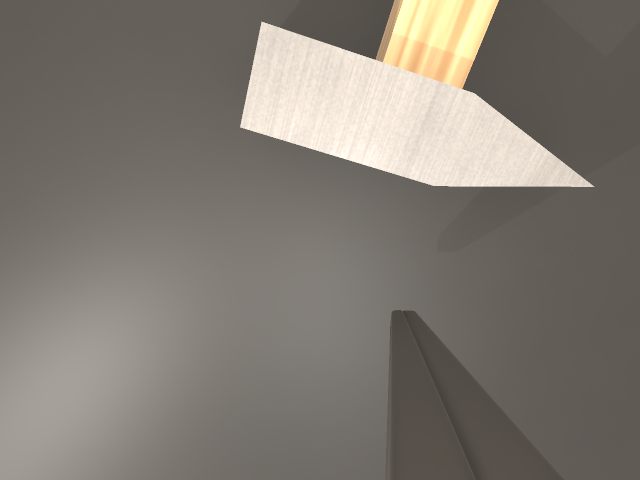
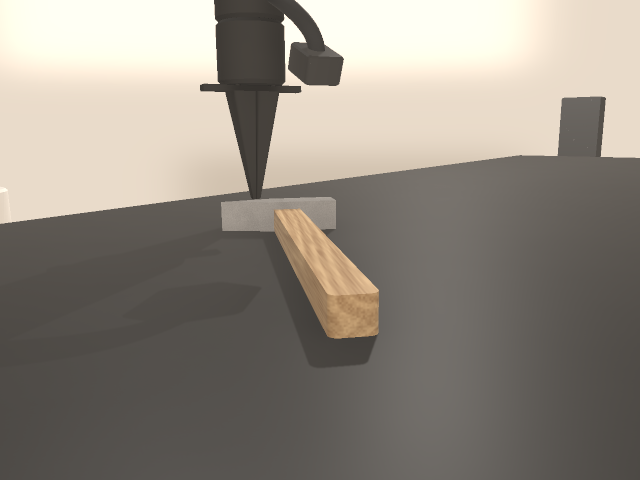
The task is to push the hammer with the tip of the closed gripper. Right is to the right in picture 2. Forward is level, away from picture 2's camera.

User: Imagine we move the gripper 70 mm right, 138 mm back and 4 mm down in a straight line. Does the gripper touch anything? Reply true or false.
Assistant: true
